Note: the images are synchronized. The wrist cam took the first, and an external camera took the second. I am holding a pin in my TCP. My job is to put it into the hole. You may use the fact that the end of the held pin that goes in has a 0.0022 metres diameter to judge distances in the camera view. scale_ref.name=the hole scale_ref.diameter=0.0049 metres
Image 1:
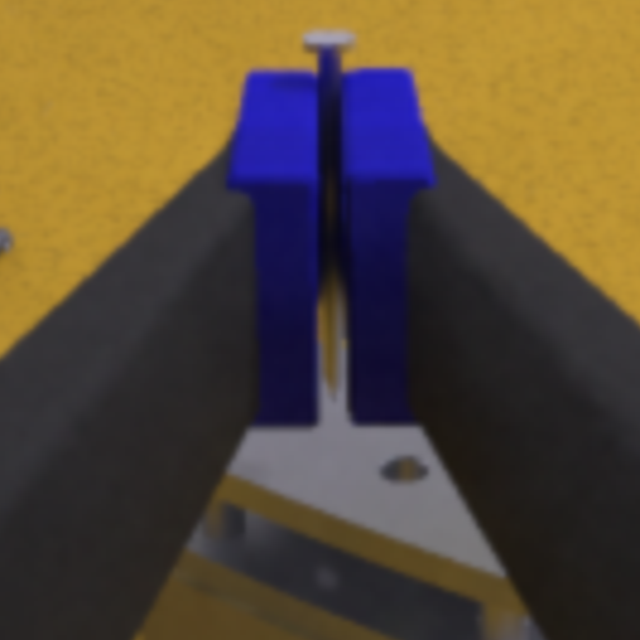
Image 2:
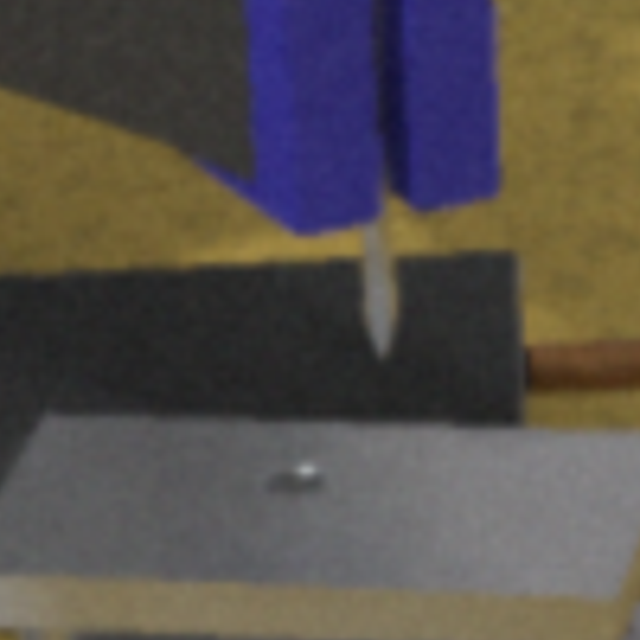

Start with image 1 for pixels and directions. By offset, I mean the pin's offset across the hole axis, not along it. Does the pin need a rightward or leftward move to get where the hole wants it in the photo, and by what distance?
Rightward, 7.0 mm

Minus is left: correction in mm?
7.0 mm

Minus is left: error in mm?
-7.0 mm
